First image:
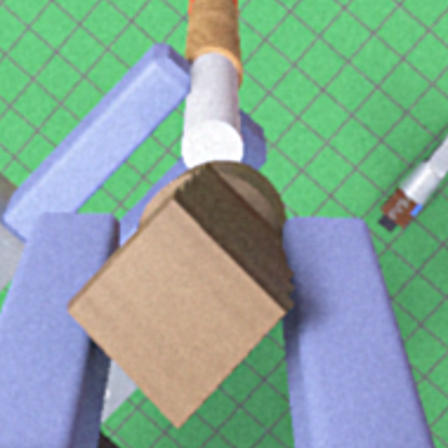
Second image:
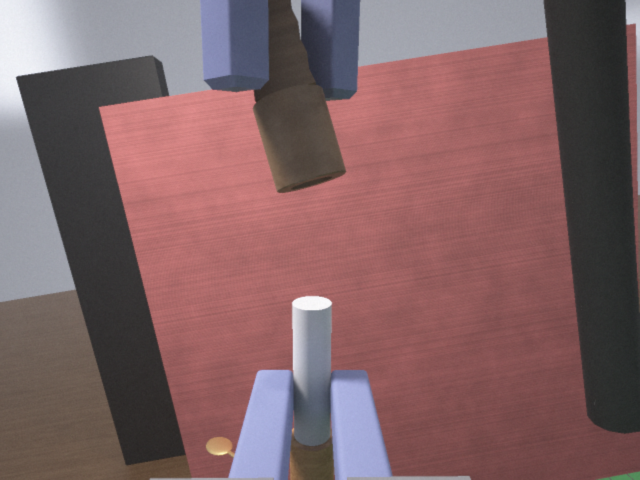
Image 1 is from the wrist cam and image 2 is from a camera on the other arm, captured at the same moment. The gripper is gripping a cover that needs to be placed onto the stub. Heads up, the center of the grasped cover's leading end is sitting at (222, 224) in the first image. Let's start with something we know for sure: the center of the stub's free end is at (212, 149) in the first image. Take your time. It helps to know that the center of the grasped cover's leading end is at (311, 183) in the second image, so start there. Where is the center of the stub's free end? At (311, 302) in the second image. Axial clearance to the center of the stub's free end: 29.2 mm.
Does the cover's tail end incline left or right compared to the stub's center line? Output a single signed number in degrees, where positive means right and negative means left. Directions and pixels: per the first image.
-5

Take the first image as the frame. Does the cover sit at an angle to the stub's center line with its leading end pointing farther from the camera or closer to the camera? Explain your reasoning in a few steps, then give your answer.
If it were straight, the cover would be seen about 27° from end-on
It's seen about 9° from end-on
Its tail end leans 27 - 9 = 18° closer to the camera, so its leading end points farther from the camera
Answer: farther

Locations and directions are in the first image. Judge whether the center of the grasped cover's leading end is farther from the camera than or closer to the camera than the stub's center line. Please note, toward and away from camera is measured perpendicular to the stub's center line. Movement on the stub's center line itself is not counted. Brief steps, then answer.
The first image: leading end at (222, 224), stub at (212, 149)
The second image: leading end at (311, 183), stub at (311, 302)
Let g be the gap along the axis, d the offset away from the first image's camera, and s the offset to the right in the first image
s ≈ 1.5 mm
In the first image it looks 9.7 mm out along the axis: 0.38 g + 0.92 d - 0.01 s = 9.7
In the second image it looks 28.1 mm out along the axis: 0.94 g - 0.26 d + 0.24 s = 28.1
Solving: g = 29.1 mm, d = -1.5 mm
Answer: closer
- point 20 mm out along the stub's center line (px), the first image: (211, 205)
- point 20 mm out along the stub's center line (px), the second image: (311, 222)
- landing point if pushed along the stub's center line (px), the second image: (312, 299)
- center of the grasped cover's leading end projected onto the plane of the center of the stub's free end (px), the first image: (221, 140)
